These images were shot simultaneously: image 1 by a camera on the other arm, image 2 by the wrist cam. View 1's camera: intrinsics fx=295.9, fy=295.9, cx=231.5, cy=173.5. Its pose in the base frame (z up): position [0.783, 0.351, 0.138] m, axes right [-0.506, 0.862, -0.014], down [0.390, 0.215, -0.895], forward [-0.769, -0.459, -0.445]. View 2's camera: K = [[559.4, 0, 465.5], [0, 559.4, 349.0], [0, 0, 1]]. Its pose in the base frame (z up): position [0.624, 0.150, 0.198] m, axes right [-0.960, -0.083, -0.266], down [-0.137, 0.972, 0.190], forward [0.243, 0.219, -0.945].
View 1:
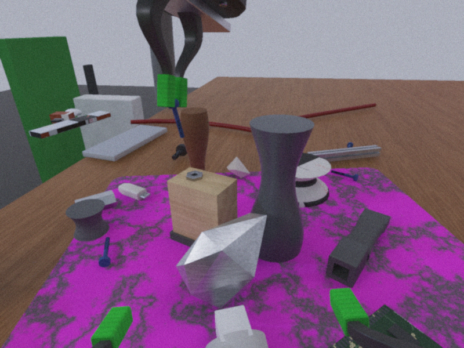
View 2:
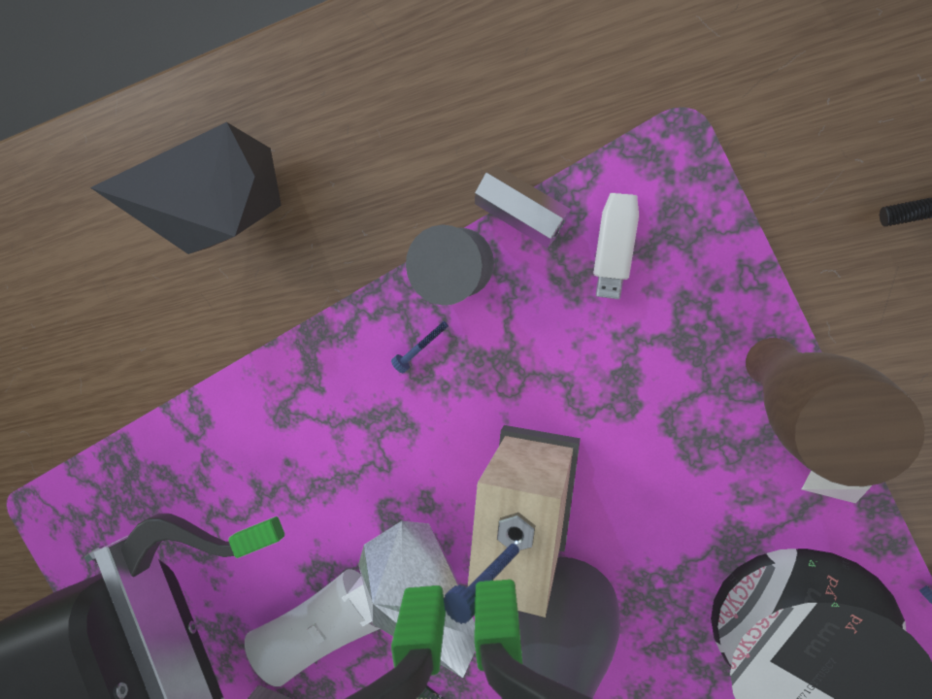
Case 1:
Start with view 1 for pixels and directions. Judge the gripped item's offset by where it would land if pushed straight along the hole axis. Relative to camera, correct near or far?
Near
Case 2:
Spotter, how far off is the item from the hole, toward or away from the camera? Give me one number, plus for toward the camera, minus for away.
-9.0 mm
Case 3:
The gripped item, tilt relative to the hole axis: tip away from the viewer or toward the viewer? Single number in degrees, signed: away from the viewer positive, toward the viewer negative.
15
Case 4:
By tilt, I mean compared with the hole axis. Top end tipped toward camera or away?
toward
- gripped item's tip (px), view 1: [182, 136]
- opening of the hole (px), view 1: [194, 174]
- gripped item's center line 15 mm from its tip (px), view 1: [176, 117]
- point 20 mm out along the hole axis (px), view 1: [192, 146]
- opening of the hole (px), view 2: [514, 535]
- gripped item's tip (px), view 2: [514, 548]
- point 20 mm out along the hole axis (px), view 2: [500, 573]
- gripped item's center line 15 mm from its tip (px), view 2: [483, 580]
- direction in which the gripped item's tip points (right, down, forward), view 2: [0.54, -0.19, 0.82]
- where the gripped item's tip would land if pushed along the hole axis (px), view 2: [529, 505]
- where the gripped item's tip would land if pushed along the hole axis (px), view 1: [185, 169]
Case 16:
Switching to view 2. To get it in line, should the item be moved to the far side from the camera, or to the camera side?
To the far side from the camera, 10.6 mm.
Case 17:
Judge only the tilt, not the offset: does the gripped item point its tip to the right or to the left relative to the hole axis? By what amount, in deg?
16 deg right
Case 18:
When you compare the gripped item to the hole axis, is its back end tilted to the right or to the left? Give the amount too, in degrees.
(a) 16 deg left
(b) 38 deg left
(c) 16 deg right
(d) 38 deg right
a
